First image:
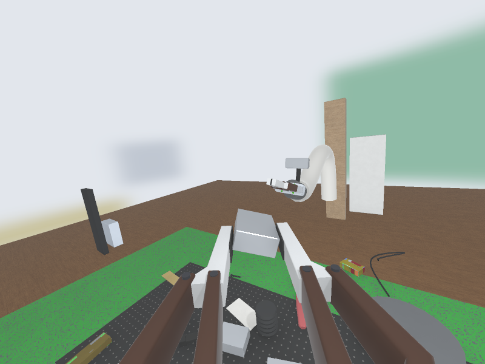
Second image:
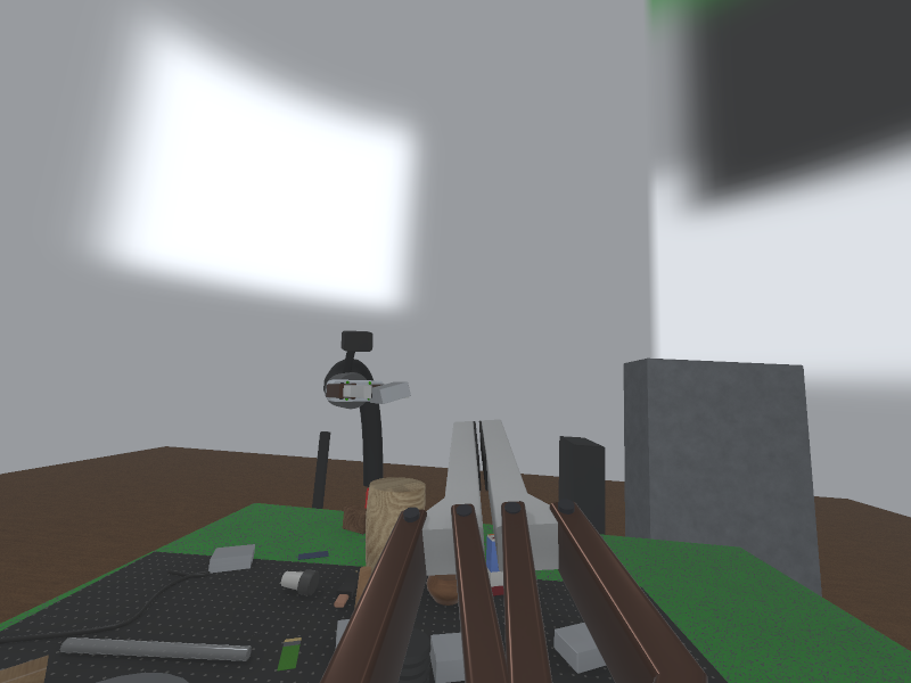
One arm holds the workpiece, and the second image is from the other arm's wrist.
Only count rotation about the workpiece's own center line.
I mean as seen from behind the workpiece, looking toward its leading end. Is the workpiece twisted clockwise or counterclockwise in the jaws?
Clockwise
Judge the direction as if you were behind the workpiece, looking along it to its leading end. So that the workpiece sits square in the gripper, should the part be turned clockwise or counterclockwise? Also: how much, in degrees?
Counterclockwise, 16°
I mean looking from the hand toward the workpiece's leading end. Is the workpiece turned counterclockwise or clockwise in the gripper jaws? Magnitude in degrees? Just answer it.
Clockwise, 16°
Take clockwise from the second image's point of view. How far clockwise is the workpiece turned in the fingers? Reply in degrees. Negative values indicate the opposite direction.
-16
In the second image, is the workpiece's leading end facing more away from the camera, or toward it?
Toward
